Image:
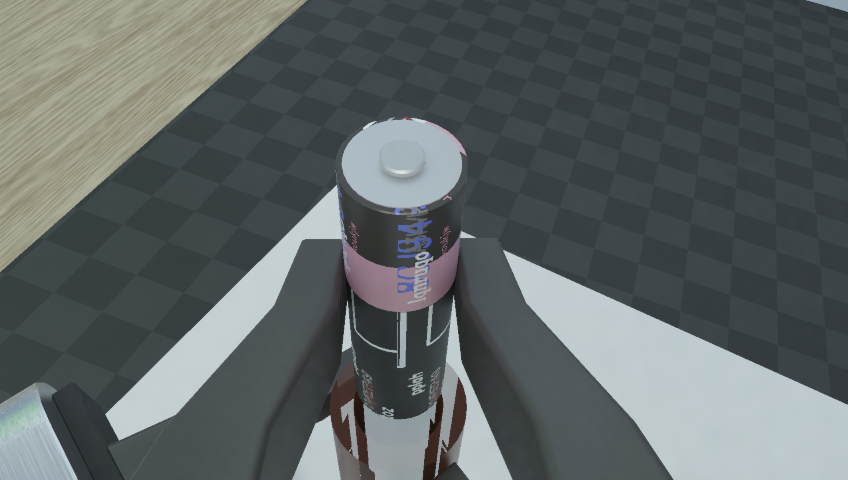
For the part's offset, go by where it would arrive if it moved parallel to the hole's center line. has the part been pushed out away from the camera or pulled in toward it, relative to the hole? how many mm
pulled in toward the camera, 2 mm
